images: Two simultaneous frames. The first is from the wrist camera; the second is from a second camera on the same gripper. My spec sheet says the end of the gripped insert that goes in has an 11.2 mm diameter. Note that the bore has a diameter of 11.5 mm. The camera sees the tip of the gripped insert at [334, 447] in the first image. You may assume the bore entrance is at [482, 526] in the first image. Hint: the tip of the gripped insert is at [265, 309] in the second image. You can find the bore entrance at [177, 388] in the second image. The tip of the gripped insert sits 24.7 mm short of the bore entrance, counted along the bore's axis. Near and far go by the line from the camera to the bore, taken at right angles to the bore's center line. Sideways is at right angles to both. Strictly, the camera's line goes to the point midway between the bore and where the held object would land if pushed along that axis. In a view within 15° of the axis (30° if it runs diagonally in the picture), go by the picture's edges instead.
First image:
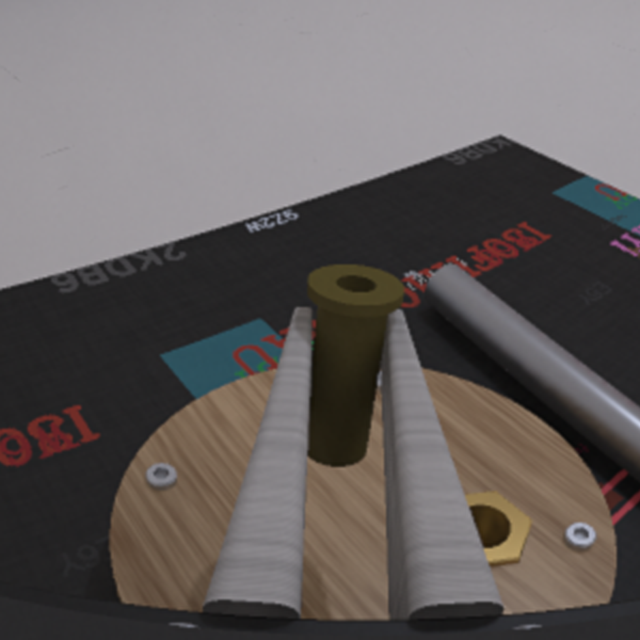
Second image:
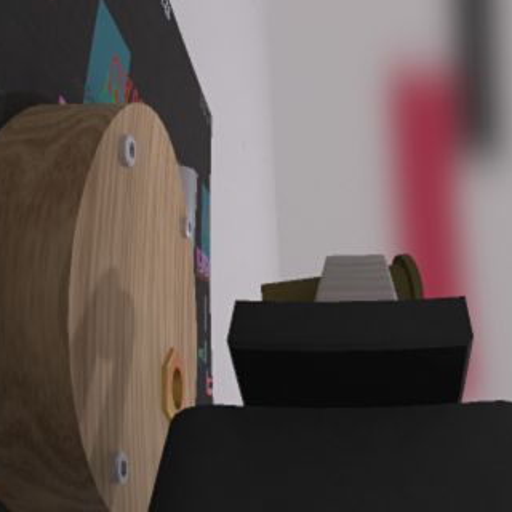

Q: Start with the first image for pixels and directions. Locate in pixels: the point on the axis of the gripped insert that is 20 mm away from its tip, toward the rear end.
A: [347, 351]
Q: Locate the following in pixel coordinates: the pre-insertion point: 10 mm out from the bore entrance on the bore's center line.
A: [491, 495]
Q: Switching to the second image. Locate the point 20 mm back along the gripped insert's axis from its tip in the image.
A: [357, 296]
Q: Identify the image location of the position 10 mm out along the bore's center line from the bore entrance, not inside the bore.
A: [217, 389]
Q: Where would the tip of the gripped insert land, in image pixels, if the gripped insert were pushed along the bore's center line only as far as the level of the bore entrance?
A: [150, 309]
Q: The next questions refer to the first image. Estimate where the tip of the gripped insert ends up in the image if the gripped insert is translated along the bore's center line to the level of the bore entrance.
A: [326, 529]
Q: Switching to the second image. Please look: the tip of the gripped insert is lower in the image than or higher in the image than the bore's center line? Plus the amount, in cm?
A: 1.86 cm higher
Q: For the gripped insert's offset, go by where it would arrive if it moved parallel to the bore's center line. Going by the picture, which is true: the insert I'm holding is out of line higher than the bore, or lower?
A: higher
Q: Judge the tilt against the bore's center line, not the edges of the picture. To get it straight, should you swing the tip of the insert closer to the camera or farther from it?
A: farther
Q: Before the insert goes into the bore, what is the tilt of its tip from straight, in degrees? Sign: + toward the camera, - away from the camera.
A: +8.9°
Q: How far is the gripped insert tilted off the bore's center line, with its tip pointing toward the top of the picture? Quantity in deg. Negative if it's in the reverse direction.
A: -6.6
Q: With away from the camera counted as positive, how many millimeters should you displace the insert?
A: 24.1 mm
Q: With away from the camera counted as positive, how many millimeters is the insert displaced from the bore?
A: -24.1 mm
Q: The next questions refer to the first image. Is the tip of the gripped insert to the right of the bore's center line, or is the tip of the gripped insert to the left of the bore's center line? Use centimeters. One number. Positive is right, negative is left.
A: -2.95
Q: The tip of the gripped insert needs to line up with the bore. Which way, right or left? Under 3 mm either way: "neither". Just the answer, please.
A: right
